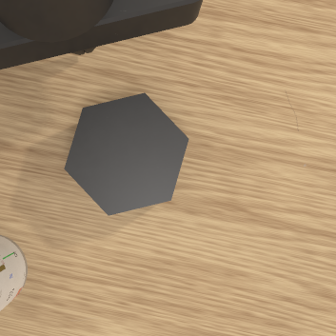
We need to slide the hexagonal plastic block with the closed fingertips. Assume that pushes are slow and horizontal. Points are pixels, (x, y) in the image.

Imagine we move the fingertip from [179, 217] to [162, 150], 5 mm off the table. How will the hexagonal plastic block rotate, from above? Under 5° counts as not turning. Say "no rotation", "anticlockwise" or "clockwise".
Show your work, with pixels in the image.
In the image, it goes mostly up.
The center of mass is at [127, 155].
The push's line passes right of the center of mass.
Pushing up, right of the center of mass, turns it counterclockwise.
Answer: anticlockwise
